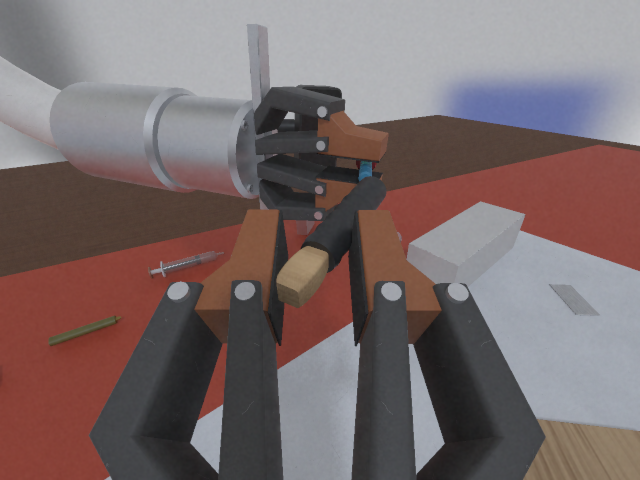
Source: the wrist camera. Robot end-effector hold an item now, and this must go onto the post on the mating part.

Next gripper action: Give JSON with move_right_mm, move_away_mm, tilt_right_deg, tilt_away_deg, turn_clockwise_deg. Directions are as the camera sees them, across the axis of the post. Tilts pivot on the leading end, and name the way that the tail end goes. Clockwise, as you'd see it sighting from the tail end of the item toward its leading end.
{"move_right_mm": -3.1, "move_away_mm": 0.5, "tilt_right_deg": 20, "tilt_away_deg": -7, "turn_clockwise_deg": 0}

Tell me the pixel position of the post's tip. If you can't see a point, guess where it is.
(365, 178)

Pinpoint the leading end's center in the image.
(372, 189)

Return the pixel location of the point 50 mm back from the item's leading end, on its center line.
(313, 262)

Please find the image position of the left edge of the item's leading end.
(358, 187)

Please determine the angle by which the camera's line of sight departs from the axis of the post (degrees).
17°

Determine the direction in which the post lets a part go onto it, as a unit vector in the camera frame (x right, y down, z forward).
[0.16, -0.50, 0.85]

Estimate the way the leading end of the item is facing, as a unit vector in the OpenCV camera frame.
[0.47, -0.56, 0.68]

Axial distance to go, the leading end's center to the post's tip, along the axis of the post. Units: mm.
17 mm

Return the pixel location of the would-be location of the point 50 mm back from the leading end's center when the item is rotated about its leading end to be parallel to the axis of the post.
(372, 253)

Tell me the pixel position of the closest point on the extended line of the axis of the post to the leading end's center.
(364, 191)

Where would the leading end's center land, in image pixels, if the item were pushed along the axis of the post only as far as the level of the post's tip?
(372, 177)
